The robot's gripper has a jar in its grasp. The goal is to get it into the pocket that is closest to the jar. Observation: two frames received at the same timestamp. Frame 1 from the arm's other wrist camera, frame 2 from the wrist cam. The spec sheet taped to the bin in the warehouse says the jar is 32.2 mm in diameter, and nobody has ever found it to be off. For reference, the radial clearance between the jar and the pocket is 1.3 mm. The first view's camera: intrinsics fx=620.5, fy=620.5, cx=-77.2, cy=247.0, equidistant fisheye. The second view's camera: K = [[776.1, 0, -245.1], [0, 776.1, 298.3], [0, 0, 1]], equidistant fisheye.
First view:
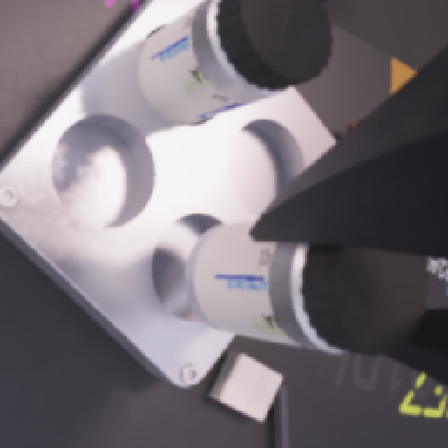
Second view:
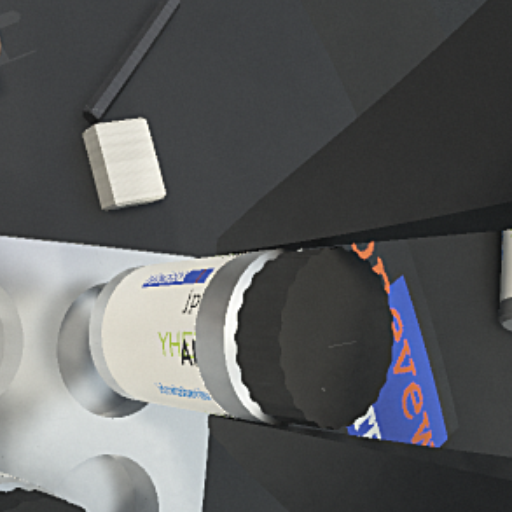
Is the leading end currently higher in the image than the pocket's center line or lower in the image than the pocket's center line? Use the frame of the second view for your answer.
Higher

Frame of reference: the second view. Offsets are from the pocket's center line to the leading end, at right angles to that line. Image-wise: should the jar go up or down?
Down

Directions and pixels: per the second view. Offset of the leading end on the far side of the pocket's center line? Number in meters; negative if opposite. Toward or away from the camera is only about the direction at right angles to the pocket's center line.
0.000

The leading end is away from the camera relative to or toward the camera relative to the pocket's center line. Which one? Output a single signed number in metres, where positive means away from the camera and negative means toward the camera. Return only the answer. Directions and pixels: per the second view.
0.000

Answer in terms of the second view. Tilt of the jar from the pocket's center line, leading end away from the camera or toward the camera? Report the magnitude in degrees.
0 deg
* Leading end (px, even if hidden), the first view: (226, 277)
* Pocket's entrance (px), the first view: (198, 267)
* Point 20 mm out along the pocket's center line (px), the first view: (233, 270)
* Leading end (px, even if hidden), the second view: (141, 333)
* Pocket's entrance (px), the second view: (116, 349)
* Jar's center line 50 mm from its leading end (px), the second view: (274, 336)
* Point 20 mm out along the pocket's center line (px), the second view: (157, 347)
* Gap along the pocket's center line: 0.012 m
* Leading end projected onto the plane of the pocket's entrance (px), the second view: (116, 335)
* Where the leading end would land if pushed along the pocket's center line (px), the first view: (206, 275)
